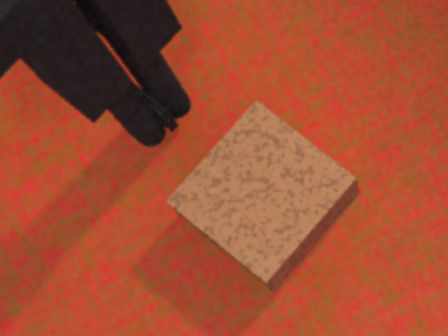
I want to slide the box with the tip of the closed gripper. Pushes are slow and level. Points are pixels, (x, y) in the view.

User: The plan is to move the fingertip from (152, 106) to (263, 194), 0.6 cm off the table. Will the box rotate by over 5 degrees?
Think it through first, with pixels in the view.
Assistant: In the view, it goes mostly right.
The center of mass is at (265, 197).
The push's line passes through the center of mass.
Pushing right, through the center of mass, slides it with almost no turn.
Answer: No
